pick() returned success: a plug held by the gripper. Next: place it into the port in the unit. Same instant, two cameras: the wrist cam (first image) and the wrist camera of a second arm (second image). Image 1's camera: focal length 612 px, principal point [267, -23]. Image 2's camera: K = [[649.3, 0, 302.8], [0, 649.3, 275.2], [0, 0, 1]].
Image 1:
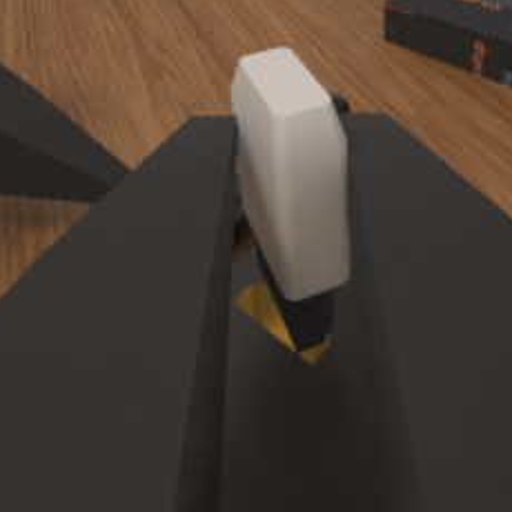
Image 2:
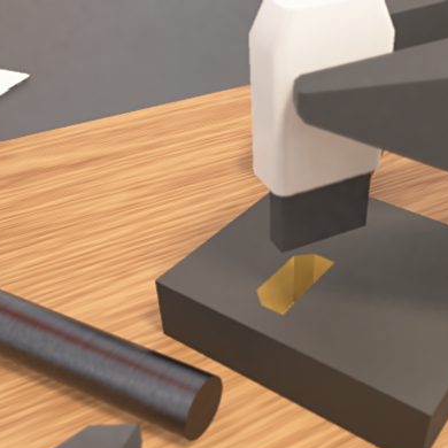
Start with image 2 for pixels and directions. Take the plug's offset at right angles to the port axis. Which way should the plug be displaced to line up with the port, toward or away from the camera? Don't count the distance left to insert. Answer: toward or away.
toward

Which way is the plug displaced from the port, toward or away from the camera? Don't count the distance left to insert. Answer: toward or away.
away

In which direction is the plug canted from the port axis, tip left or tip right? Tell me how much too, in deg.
0.0°

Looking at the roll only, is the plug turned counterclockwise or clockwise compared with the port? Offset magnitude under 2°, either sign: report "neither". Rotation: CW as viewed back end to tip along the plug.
Clockwise

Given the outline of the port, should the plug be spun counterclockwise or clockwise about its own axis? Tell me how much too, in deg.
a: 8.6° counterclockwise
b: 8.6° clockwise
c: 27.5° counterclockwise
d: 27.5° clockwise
c
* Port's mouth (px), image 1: [285, 316]
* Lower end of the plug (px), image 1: [296, 297]
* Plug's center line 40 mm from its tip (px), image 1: [284, 110]
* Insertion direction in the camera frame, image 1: [0.07, 0.92, 0.40]
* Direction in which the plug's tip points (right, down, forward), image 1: [0.07, 0.92, 0.40]
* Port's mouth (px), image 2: [292, 279]
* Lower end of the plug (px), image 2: [314, 229]
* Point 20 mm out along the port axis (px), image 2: [293, 199]
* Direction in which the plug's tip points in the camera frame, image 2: [-0.02, 0.77, 0.64]
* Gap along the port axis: 10.7 mm
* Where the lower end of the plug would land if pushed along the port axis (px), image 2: [313, 270]
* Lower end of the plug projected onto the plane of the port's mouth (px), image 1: [299, 338]
